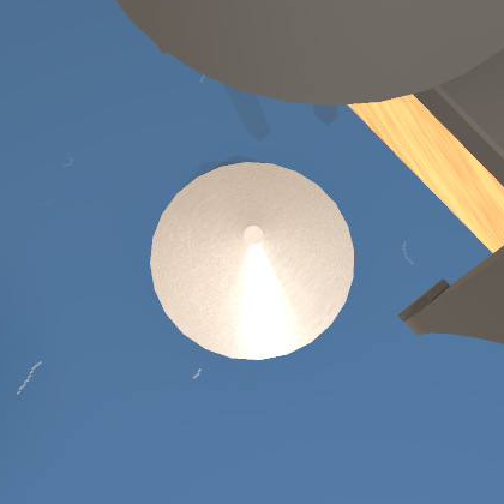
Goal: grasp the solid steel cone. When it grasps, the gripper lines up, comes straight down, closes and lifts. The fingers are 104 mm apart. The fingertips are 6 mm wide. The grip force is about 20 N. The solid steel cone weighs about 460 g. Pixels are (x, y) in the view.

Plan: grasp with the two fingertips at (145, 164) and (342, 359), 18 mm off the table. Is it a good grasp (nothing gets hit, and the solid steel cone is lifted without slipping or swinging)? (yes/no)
no
